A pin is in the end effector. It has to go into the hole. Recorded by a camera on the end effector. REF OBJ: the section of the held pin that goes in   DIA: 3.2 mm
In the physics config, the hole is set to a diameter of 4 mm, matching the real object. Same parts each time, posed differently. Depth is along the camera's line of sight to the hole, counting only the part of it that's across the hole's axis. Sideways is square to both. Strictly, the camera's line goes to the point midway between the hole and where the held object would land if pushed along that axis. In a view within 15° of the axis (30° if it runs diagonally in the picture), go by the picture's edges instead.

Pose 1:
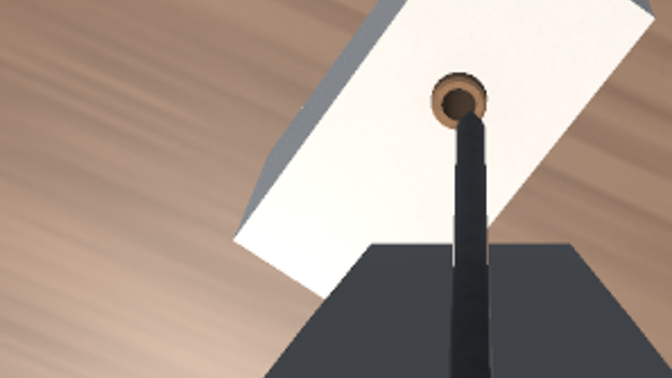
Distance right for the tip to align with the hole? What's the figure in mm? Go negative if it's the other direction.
-1
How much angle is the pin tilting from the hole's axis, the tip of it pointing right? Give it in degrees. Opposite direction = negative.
-1
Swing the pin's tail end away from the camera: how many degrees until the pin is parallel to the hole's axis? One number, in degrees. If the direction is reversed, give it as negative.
-4
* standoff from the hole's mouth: 2 mm

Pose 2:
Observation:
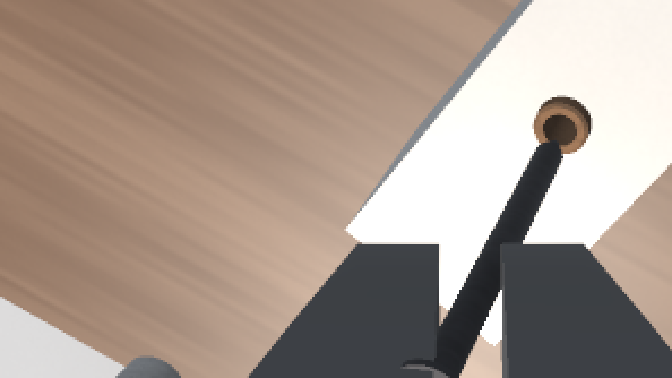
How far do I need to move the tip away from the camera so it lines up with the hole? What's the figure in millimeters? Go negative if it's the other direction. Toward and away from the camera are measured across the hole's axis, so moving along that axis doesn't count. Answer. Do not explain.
-1
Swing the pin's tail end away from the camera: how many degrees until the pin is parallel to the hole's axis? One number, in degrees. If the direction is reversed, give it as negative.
7
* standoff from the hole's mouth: 0 mm

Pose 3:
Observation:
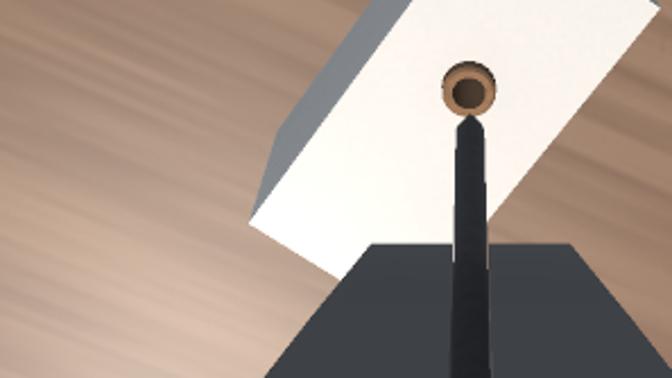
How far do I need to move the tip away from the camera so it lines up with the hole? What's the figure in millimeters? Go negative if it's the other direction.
0
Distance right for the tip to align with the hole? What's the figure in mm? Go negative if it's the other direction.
0
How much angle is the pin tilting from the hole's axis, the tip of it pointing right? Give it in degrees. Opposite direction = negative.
0
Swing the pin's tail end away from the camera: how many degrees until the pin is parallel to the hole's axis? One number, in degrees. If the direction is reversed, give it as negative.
0
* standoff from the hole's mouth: 7 mm

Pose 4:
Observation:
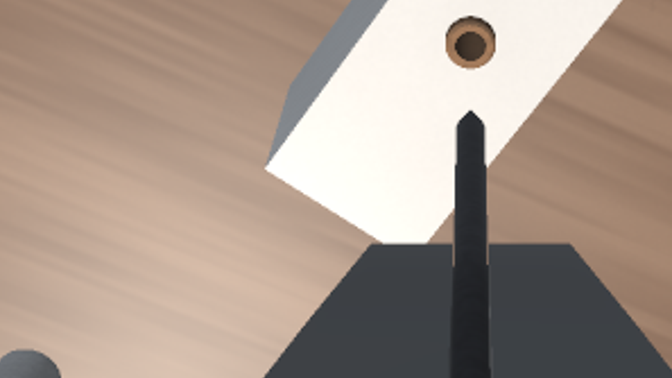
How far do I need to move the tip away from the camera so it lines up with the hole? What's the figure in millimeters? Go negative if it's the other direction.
0
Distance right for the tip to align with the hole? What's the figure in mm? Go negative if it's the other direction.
0
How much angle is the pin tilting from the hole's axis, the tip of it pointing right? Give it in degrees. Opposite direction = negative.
0
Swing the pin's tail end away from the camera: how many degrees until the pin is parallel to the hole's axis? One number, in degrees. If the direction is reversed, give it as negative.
0
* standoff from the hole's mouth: 21 mm

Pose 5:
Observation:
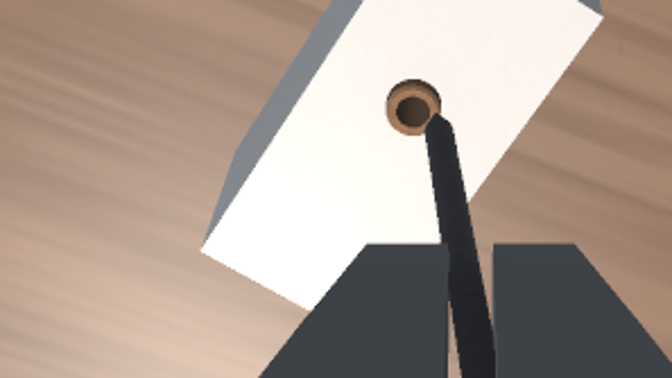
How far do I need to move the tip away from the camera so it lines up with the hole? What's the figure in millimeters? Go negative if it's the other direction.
1
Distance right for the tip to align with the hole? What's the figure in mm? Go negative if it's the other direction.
-3
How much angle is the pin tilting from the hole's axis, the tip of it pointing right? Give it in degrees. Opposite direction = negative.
-5
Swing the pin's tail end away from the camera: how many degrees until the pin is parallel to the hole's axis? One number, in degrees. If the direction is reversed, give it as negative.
1
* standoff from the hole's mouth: 3 mm

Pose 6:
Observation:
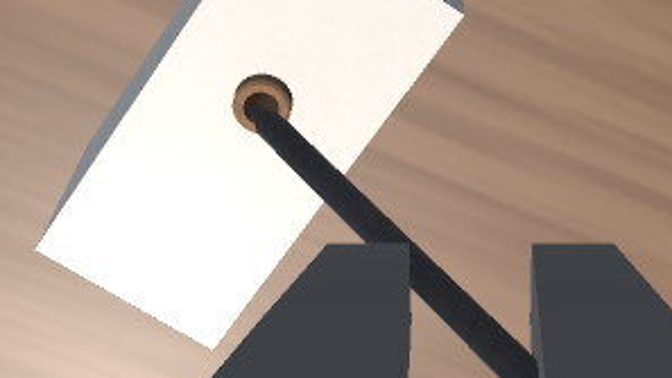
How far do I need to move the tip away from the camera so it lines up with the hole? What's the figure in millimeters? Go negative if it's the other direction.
0
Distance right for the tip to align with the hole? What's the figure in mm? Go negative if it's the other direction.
1
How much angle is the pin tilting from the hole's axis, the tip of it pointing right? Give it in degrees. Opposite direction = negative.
-30
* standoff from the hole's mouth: 0 mm
